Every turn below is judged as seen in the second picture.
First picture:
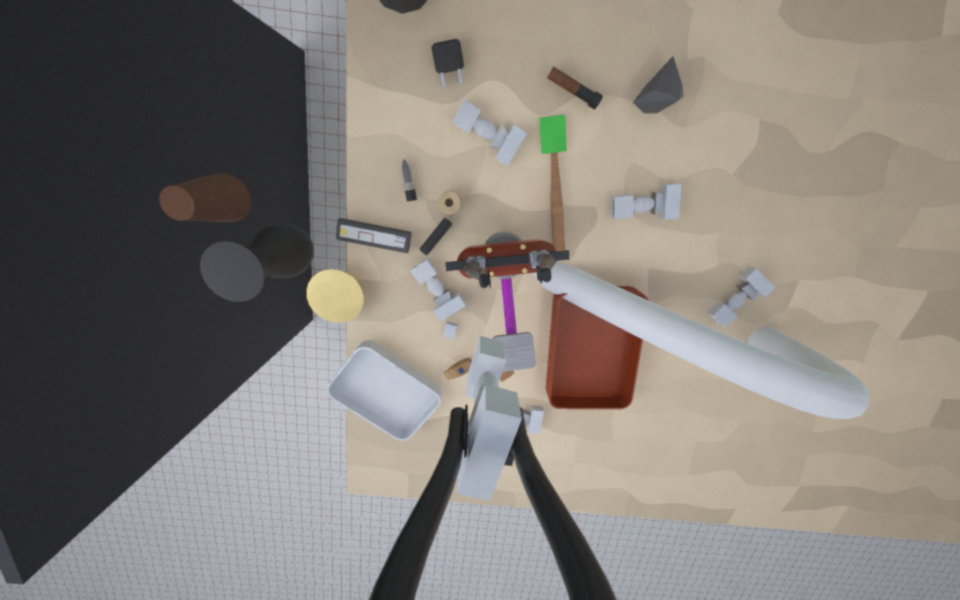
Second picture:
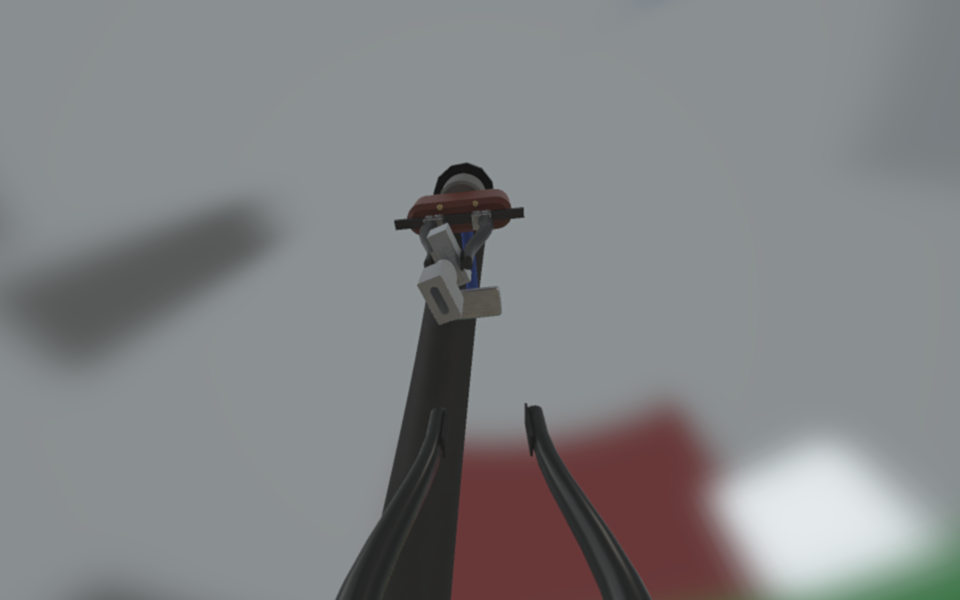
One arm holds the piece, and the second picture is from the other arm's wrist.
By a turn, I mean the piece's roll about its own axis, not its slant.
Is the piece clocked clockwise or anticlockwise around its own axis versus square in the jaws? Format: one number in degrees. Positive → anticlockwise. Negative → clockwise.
18
